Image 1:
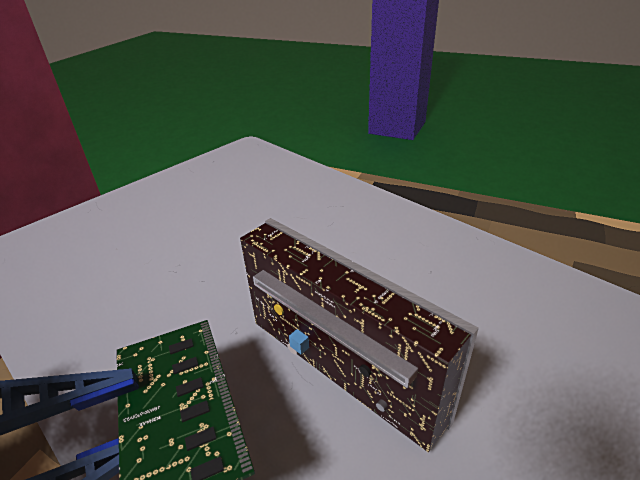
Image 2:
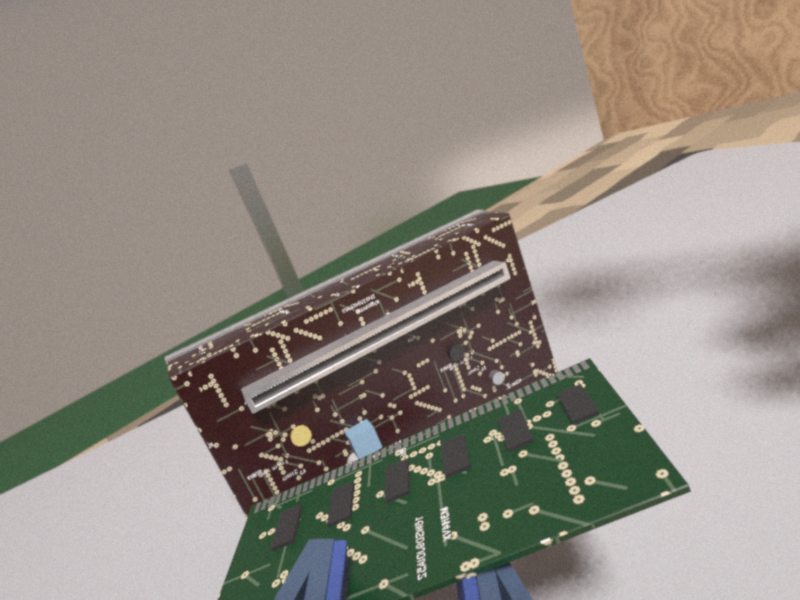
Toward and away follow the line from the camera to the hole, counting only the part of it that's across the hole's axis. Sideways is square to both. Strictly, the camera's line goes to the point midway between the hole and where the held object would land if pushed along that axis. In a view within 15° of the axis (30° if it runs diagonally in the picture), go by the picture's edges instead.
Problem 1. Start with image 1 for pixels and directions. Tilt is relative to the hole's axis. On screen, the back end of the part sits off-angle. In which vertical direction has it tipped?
Up
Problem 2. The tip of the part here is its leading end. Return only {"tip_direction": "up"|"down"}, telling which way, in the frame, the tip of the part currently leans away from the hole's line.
{"tip_direction": "down"}
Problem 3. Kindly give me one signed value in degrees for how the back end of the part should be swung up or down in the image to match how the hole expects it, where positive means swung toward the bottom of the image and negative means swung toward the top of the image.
+19°
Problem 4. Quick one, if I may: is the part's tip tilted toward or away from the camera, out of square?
Toward
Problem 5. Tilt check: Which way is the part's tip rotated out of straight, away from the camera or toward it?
The tip is rotated 14° toward the camera.
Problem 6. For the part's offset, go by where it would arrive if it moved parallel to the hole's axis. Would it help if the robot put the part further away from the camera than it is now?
No
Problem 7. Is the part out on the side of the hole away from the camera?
Yes
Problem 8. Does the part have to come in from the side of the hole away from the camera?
Yes
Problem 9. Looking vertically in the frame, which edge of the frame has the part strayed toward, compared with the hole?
The top edge
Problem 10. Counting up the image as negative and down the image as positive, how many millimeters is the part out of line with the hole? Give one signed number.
-7.5 mm
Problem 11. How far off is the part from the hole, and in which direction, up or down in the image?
7.5 mm up
